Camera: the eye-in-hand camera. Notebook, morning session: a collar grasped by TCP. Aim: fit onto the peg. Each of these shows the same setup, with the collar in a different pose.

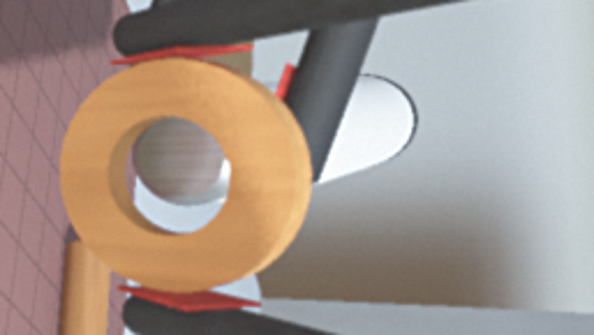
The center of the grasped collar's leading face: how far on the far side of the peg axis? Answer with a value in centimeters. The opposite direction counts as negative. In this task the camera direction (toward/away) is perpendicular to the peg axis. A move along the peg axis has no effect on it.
-0.36
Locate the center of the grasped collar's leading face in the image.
(182,174)

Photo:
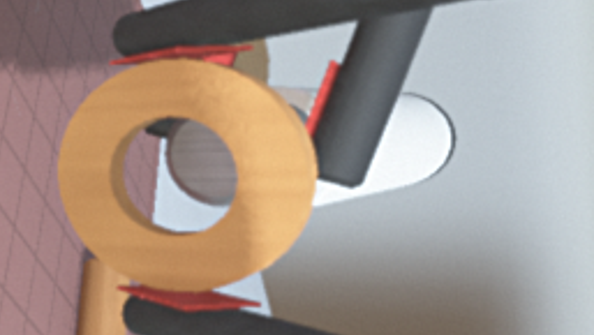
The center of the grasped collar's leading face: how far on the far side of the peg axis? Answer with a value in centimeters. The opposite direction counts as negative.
0.31
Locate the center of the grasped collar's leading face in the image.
(183,173)

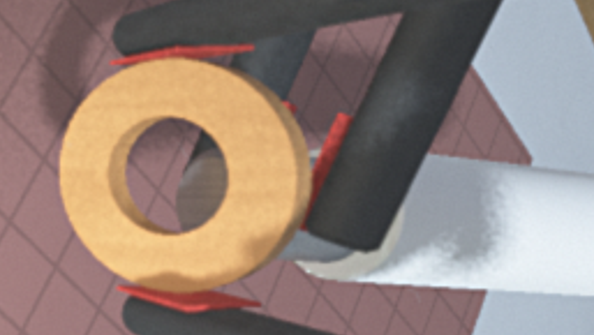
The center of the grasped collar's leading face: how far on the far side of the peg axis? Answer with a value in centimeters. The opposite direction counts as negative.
-0.10
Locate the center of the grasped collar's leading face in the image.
(182,174)

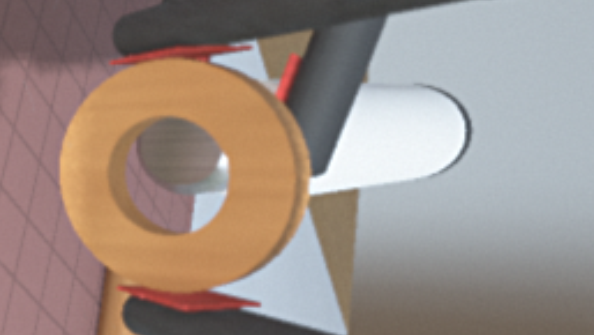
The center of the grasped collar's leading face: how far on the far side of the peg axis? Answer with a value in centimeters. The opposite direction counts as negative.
-0.52
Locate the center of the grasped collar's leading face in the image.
(182,174)

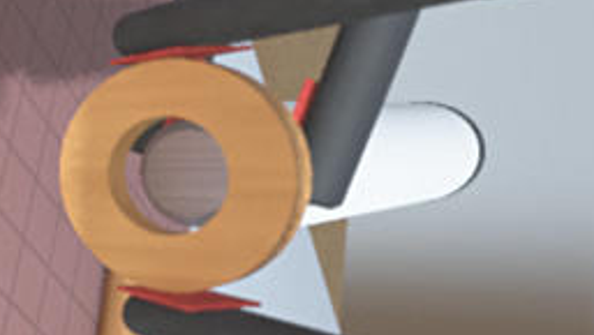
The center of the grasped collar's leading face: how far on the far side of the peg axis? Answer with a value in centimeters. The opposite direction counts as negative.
0.00
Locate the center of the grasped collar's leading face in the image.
(182,174)
